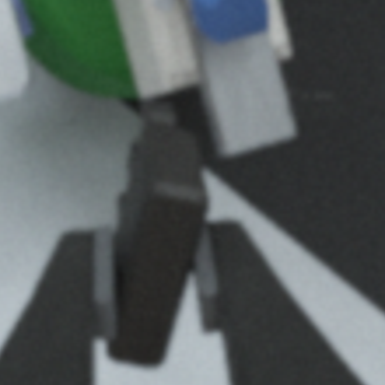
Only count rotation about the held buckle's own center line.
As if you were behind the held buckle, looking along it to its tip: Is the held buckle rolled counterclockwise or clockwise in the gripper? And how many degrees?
18 degrees clockwise
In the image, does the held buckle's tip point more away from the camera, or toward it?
Away
